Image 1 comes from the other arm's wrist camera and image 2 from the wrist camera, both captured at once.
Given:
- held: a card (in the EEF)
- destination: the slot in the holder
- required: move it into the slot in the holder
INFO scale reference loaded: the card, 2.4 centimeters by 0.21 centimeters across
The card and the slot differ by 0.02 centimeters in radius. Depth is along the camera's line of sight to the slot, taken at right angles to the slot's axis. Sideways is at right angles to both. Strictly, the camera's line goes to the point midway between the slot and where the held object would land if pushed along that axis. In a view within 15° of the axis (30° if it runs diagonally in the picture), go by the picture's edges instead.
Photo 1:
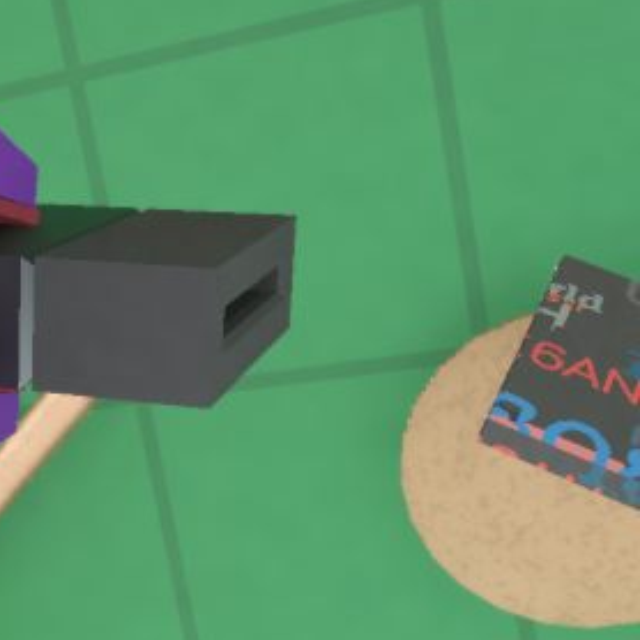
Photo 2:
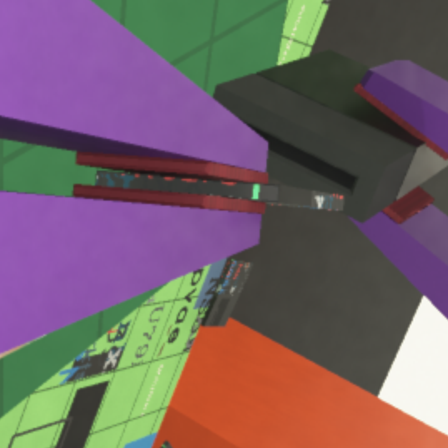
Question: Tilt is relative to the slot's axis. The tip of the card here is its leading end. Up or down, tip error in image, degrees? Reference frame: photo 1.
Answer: Up 18.8°

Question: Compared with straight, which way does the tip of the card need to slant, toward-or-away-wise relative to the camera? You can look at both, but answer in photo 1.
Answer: Away from the camera

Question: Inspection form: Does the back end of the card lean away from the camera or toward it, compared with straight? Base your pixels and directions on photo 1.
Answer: The back end leans 1.7° away from the camera.

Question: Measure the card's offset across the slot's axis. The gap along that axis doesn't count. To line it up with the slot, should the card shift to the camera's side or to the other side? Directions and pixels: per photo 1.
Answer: the other side

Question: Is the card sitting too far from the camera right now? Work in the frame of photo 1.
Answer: No

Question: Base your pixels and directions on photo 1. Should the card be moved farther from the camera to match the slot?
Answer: Yes

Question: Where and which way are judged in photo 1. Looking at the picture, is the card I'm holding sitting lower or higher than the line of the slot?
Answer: lower

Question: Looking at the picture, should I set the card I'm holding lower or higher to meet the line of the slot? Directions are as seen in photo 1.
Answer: higher

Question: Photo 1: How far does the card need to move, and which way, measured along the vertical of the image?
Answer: 1.5 mm toward the top
